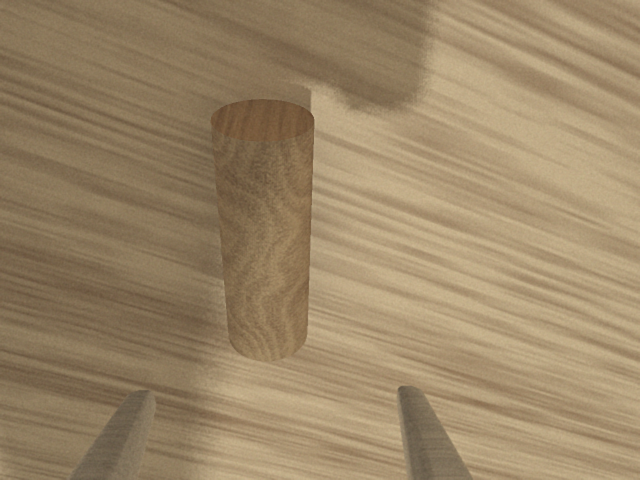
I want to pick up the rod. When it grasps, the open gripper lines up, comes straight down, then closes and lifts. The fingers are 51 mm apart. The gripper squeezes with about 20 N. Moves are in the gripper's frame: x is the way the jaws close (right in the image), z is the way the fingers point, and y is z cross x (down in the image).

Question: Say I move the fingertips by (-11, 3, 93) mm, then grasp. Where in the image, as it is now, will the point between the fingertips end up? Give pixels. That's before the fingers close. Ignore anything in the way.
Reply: (260, 186)

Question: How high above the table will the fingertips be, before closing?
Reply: 15 mm

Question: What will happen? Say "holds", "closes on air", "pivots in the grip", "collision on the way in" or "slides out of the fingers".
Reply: holds
